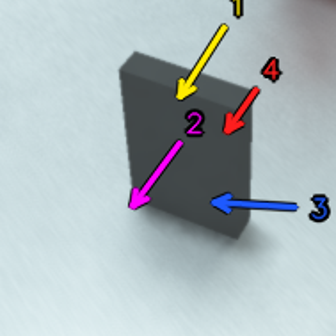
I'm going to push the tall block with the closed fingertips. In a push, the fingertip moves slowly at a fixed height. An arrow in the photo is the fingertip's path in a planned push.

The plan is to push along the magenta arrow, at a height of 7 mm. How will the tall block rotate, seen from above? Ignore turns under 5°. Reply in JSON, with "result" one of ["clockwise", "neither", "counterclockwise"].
{"result": "counterclockwise"}
